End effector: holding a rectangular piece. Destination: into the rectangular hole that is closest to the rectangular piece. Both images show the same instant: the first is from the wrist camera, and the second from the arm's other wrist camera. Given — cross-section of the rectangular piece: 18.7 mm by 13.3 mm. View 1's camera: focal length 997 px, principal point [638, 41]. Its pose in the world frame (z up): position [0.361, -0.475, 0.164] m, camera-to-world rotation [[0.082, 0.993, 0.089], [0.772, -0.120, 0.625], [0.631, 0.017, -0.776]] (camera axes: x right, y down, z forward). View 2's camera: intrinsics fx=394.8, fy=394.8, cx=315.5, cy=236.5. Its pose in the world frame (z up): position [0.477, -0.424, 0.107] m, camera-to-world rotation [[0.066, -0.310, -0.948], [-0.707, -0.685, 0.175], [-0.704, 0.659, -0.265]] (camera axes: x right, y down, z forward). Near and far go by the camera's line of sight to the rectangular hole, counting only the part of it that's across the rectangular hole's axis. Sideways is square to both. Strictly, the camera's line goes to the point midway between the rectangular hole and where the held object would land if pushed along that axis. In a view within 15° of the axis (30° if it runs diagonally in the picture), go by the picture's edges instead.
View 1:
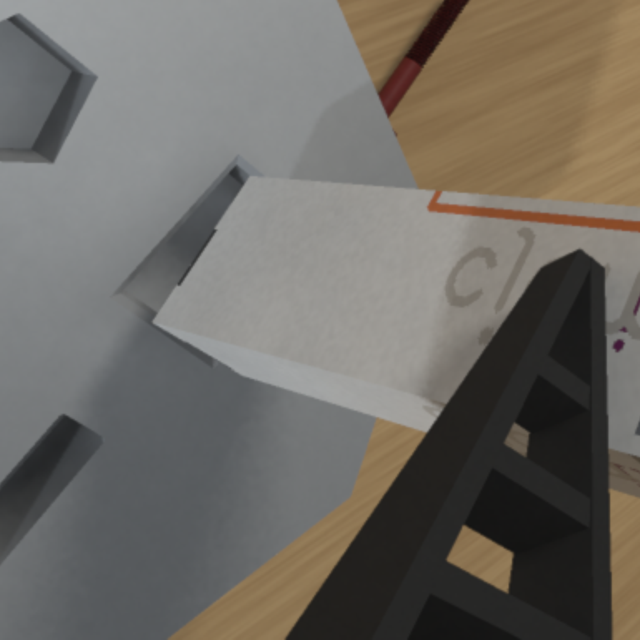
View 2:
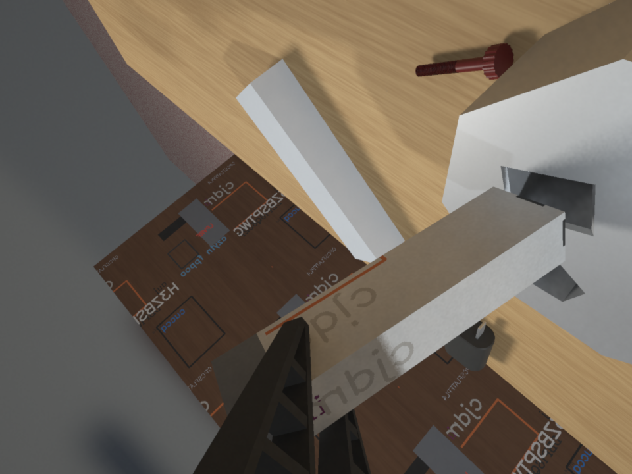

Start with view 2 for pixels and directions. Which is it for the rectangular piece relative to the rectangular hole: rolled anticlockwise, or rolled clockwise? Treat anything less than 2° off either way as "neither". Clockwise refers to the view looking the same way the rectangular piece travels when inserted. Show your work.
Across its leading end, its midline runs from [496, 208] to [565, 237]
Matched to the rectangular hole, that would run from [495, 206] to [565, 239]
So it's rolled about 4° anticlockwise
Answer: anticlockwise
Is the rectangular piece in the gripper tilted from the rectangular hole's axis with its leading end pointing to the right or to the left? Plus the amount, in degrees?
right, 13°
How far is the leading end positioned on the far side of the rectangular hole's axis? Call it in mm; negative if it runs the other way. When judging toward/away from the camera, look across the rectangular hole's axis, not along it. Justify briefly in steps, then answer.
View 2: leading end at [527, 221], rectangular hole at [545, 199]
View 1: leading end at [246, 275], rectangular hole at [226, 260]
Let g be the gap along the axis, d the offset away from view 2's camera, and s the offset to the right in view 2
s ≈ 0.2 mm
In view 2 it looks 6.1 mm out along the axis: 0.77 g + 0.63 d = 6.1
In view 1 it looks 2.8 mm out along the axis: 0.35 g - 0.77 d - 0.53 s = 2.8
Solving: g = 8.0 mm, d = -0.1 mm
Answer: -0.1
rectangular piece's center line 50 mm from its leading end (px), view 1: [563, 336]
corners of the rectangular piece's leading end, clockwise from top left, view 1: [250, 175], [327, 234], [242, 375], [151, 322]
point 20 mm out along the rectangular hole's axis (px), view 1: [283, 295]
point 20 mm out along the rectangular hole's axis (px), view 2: [496, 256]
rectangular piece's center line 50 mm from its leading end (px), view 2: [349, 339]
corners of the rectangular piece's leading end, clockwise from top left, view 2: [493, 186], [565, 211], [565, 260], [498, 229]
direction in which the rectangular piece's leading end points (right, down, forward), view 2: [0.85, -0.50, 0.19]
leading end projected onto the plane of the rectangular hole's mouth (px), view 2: [546, 200]
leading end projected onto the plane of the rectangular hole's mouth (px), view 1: [225, 262]
